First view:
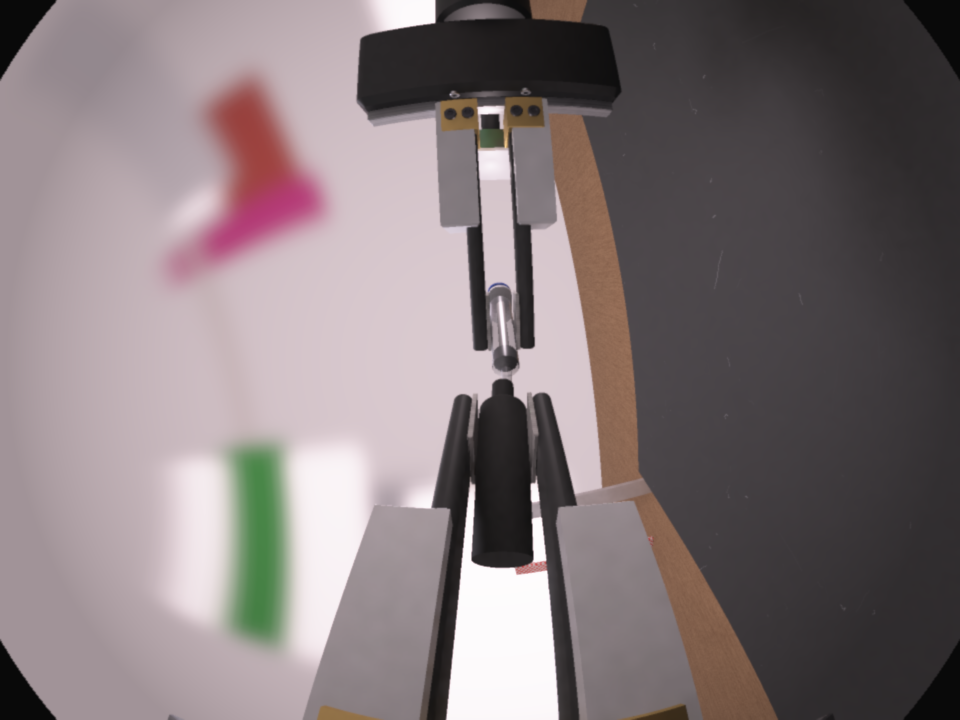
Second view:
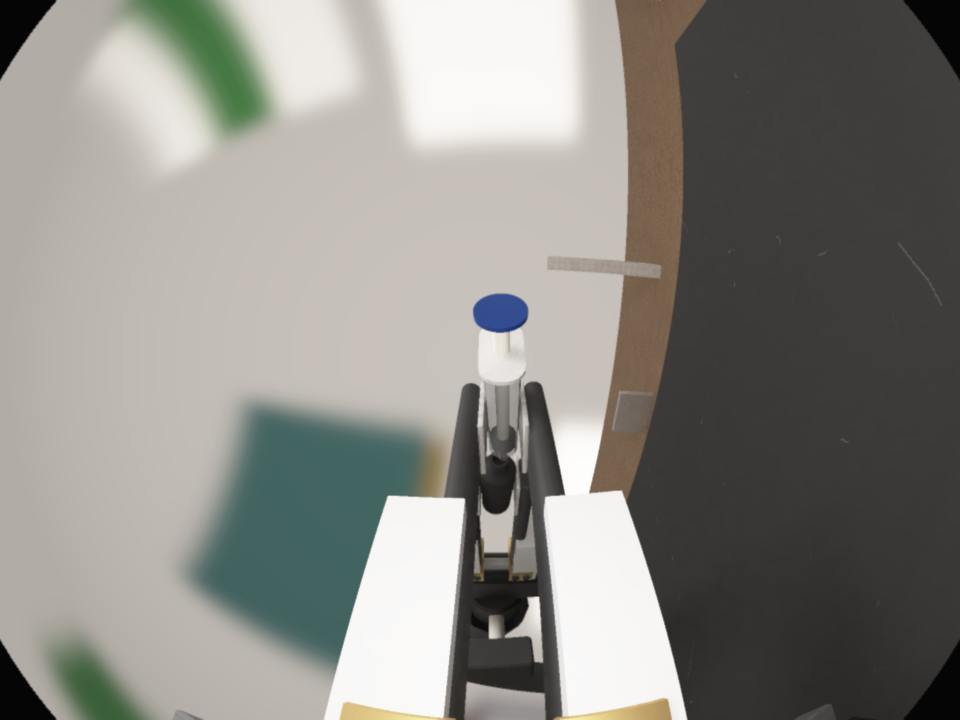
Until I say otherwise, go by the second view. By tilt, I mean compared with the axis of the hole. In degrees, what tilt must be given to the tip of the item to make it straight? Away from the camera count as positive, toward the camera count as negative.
+3°
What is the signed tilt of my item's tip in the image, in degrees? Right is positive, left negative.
3°
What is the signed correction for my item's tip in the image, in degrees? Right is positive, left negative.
-3°
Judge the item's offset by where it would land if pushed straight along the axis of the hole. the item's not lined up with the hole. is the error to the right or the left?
to the right
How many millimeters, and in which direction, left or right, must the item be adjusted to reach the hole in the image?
2 mm, left
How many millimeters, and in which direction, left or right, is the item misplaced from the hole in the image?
2 mm, right
